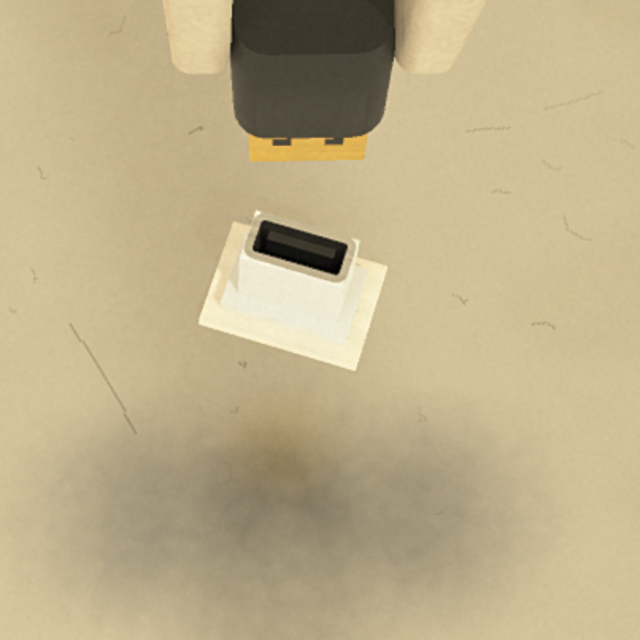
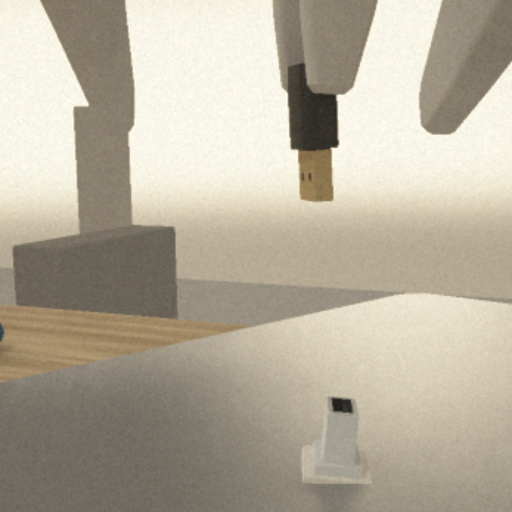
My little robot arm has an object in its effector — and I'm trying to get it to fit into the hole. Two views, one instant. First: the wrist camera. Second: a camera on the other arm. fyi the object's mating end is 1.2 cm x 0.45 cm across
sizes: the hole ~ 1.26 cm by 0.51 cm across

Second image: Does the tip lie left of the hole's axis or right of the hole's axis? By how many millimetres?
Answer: 11.3 mm left

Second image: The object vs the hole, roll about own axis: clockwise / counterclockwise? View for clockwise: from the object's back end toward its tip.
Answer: Counterclockwise

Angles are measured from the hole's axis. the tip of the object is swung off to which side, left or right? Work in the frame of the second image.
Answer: right

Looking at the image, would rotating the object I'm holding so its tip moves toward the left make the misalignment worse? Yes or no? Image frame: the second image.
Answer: No

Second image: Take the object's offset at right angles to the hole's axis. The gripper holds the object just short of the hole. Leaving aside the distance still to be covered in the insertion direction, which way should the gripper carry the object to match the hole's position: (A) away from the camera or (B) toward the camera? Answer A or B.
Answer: A

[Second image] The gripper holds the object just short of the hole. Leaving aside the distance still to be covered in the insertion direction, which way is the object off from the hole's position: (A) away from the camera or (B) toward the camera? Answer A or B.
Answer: B
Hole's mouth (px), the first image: (300, 247)
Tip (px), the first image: (306, 141)
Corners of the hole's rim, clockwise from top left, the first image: (262, 219), (349, 244), (338, 276), (251, 250)
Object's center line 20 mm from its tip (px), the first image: (310, 62)
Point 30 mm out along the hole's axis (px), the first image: (314, 141)
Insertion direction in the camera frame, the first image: [0.00, 0.31, 0.95]
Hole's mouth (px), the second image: (342, 405)
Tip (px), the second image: (316, 200)
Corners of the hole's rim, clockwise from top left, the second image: (331, 397), (350, 399), (353, 413), (333, 411)
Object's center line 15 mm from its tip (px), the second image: (313, 136)
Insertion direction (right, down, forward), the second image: [-0.07, 0.97, 0.23]
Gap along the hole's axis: 50.5 mm
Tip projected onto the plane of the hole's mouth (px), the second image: (297, 402)
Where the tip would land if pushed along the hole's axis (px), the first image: (284, 322)

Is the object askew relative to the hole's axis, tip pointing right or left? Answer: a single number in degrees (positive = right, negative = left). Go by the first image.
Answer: 1.4

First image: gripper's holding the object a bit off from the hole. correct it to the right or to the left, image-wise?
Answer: to the right

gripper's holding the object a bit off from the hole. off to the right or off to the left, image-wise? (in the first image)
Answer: to the left
